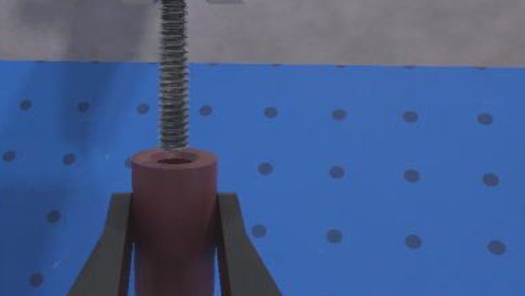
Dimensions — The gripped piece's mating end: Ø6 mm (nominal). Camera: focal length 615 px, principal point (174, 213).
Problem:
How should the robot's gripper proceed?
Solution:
It's lined up and straight, so guide it straight in.
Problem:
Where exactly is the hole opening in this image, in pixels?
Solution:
(174, 157)
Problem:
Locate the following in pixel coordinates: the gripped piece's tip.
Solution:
(173, 147)
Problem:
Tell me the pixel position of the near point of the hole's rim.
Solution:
(174, 162)
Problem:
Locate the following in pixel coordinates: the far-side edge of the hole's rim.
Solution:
(174, 152)
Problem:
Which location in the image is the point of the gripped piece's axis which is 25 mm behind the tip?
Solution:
(173, 9)
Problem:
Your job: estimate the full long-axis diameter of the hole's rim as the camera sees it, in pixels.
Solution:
39 px
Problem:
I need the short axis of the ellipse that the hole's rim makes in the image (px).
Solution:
10 px
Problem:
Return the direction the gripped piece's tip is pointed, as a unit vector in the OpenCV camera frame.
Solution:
[0.00, 0.94, 0.34]
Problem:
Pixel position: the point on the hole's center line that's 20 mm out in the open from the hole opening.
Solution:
(174, 49)
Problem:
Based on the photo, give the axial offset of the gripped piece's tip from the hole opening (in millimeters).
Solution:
1.9 mm
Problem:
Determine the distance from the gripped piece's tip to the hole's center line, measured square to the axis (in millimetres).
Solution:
0.1 mm
